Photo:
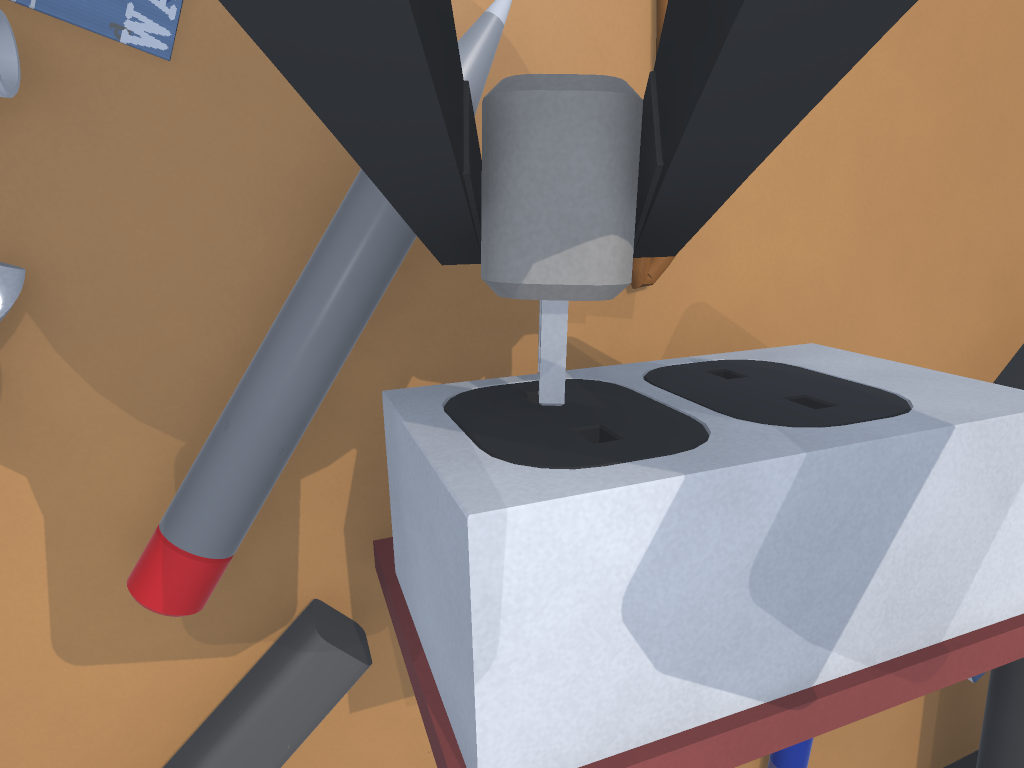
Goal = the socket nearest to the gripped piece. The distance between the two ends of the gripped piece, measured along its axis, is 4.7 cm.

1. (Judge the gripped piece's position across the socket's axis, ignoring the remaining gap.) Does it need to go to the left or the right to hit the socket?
right
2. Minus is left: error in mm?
-3 mm
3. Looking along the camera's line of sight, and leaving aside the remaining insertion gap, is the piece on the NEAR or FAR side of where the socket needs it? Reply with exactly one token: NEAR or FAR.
FAR
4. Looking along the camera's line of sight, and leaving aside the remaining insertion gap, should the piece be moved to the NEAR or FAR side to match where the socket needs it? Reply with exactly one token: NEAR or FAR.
NEAR
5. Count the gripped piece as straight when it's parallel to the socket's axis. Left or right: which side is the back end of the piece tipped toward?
Right
